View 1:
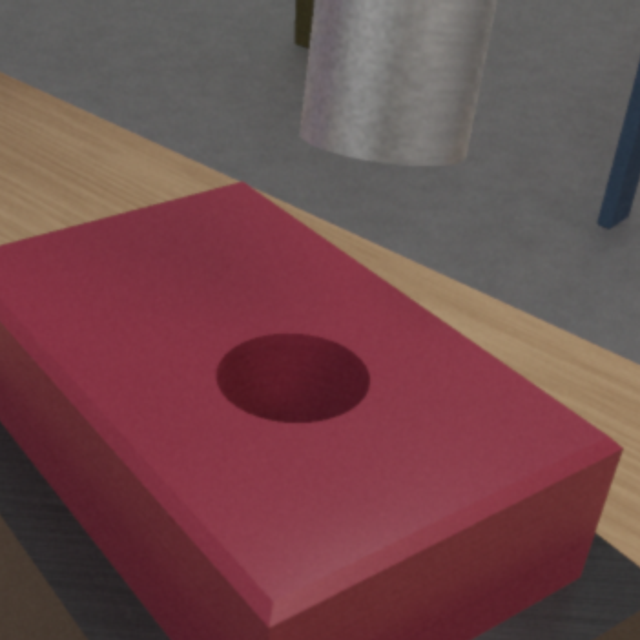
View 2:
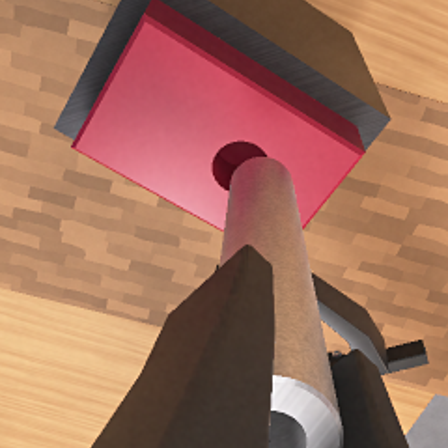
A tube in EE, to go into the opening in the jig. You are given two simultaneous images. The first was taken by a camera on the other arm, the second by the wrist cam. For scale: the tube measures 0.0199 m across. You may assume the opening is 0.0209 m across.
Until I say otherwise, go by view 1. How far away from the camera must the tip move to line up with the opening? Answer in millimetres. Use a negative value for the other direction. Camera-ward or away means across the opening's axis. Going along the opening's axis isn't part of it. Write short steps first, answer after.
View 1: tip at [382, 144], opening at [293, 375]
View 2: tip at [261, 187], opening at [241, 168]
Let g be the gap along the axis, d the offset away from view 1's camera, and s the offset to the right in view 1
s ≈ 9.0 mm
In view 1 it looks 27.7 mm out along the axis: 0.82 g + 0.58 d - 0.02 s = 27.7
In view 2 it looks 5.9 mm out along the axis: 0.43 g - 0.85 d - 0.31 s = 5.9
Solving: g = 30.4 mm, d = 5.1 mm
Final answer: -5.1
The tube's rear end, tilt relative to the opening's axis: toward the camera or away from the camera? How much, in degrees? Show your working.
If it were straight, the tube would be seen about 67° from end-on
It's seen about 79° from end-on
Its rear end leans 79 - 67 = 12° away from the camera, so its tip points toward the camera
Final answer: 12 degrees away
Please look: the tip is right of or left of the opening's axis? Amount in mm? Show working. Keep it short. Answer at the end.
Tip at [382, 144], opening at [293, 375]
Gap along the axis ≈ 30.4 mm
Pushed straight in, it lands at [360, 358]
Its miss has a component of 65.8 px right
Scale that way ≈ 7.31 px/mm
Offset = 65.8 / 7.31 = 9.0 mm
Final answer: 9.0 mm right
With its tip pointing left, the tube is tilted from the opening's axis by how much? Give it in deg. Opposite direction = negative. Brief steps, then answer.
Tip at [382, 144]
10 mm back along its center line: [397, 53]
If it were straight, that would be at [391, 57]
The difference has a component of 5.4 px right
At about 8.89 px/mm, that's 5.4 / 8.89 = 0.6 mm
Its rear end leans asin(0.6 / 10) = 3° that way, so its tip points left
Final answer: 3
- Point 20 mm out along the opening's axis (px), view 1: [300, 240]
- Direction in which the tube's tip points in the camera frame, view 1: [-0.11, 0.85, 0.51]
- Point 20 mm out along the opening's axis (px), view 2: [240, 194]
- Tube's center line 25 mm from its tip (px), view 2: [262, 211]
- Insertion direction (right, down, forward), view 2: [0.04, -0.53, 0.85]
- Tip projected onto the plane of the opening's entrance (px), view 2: [260, 147]
